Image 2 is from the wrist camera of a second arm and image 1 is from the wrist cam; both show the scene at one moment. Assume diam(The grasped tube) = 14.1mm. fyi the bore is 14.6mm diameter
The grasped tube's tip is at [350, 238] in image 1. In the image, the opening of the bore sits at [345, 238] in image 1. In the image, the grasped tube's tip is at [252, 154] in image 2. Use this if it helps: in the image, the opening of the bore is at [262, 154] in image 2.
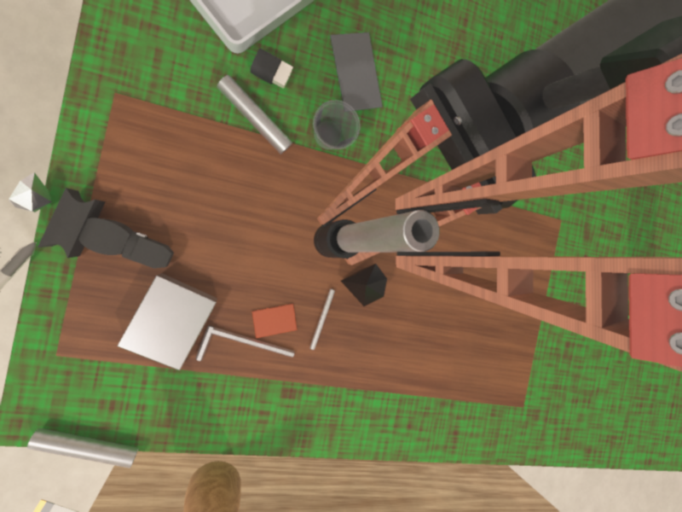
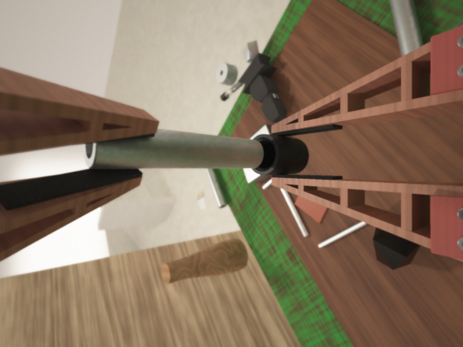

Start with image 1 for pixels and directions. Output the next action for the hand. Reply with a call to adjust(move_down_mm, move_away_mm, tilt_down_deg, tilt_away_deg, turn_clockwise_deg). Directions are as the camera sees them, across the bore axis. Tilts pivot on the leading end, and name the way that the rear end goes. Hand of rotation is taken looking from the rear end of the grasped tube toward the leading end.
adjust(-0.1, 0.0, 0, 0, 0)
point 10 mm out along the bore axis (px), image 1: [351, 238]
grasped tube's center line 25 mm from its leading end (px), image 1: [369, 236]
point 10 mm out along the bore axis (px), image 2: [248, 153]
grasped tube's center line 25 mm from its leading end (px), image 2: [212, 151]
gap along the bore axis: 7 mm
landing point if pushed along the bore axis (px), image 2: [262, 154]
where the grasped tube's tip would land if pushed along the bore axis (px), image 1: [345, 238]
